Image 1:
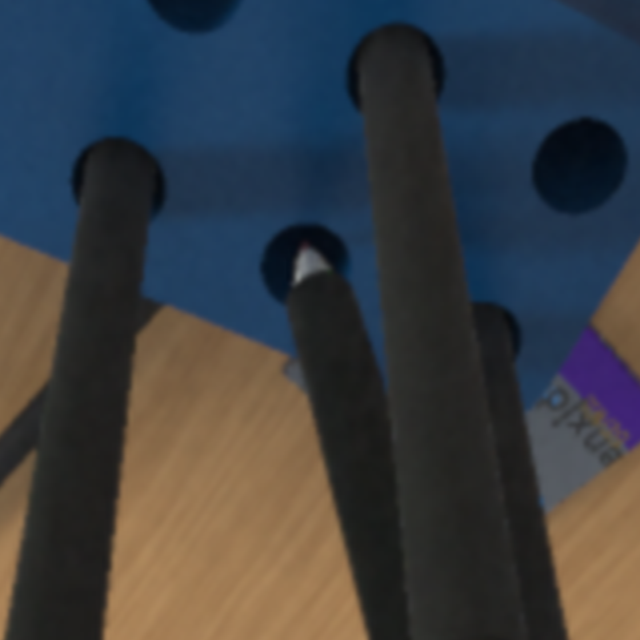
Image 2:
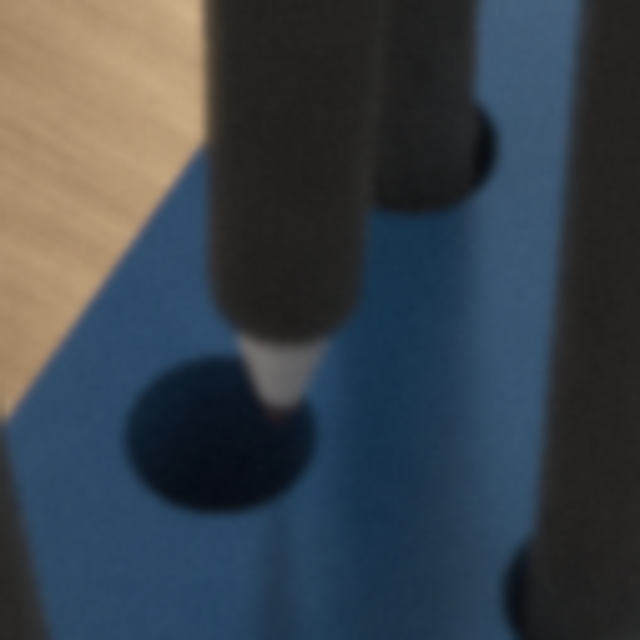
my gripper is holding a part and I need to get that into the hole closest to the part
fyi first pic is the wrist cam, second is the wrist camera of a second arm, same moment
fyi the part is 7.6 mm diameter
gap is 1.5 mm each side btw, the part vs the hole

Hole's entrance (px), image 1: [306, 267]
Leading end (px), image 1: [304, 246]
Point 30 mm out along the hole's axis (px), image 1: [310, 409]
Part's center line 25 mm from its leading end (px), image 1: [333, 349]
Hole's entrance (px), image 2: [221, 434]
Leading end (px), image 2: [281, 417]
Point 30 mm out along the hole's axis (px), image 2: [185, 79]
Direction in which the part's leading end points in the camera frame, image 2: [-0.13, 0.40, 0.91]
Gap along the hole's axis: 1.7 mm
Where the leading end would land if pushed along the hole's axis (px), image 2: [282, 434]
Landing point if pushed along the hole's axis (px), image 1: [304, 239]
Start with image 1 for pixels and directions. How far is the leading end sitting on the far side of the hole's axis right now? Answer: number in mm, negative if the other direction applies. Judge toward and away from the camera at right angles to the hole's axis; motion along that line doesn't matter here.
-3.3
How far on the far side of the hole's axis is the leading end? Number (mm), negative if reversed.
-3.3
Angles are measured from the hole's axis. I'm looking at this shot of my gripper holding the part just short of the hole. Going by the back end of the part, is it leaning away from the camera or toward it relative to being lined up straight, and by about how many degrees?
Toward the camera, 3°
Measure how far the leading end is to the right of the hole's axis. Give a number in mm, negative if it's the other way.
-0.1
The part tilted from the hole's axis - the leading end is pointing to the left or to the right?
Left
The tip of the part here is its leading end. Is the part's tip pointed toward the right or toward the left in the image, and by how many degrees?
Toward the left, 6°
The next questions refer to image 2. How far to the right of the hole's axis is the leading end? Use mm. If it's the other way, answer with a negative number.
3.3
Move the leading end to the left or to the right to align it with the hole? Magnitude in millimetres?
3.3 mm left
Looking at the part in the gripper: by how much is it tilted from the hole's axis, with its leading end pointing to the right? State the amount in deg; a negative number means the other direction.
-2
